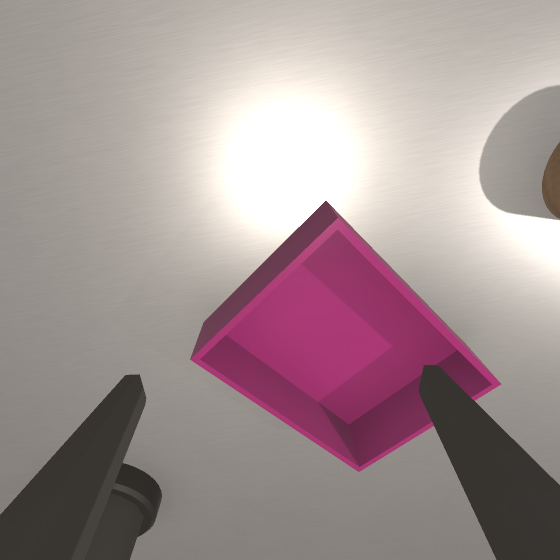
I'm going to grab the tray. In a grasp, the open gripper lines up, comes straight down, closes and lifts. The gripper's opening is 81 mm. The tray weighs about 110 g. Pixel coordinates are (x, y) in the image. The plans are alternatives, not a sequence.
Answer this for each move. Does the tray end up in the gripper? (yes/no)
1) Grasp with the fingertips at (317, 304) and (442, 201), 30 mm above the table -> yes
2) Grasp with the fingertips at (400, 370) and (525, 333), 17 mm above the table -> yes
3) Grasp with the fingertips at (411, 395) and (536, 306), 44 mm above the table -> no
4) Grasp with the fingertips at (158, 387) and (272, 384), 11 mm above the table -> no
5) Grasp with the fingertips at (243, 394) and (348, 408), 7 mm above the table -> yes
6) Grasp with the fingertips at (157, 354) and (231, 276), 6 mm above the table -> no
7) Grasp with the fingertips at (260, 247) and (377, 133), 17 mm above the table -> no
